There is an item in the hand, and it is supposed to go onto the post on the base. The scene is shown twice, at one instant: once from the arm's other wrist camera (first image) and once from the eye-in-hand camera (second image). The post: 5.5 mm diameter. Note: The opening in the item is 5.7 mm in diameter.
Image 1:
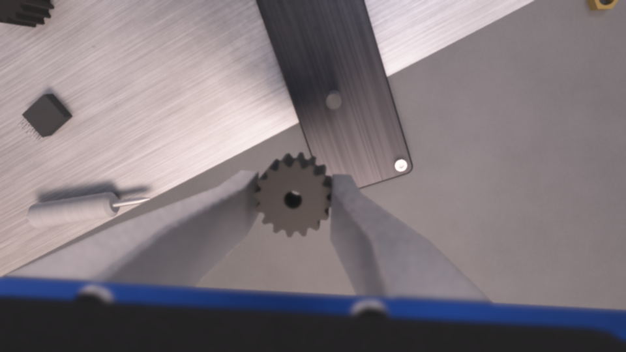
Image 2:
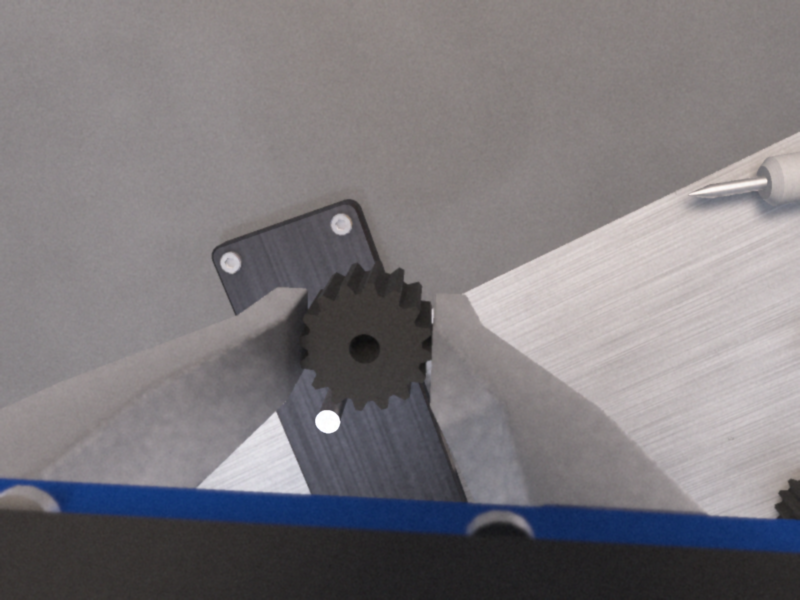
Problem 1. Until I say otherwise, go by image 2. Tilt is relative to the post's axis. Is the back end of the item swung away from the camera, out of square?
Yes
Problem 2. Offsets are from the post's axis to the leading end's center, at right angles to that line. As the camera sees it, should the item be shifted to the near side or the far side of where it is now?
the far side
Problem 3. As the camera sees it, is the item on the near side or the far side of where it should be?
the near side
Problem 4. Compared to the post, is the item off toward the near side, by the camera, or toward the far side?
Toward the near side, 31.1 mm.
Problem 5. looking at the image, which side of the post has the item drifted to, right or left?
right
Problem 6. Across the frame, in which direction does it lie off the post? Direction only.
right
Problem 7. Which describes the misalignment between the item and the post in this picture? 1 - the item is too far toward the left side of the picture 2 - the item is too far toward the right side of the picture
2
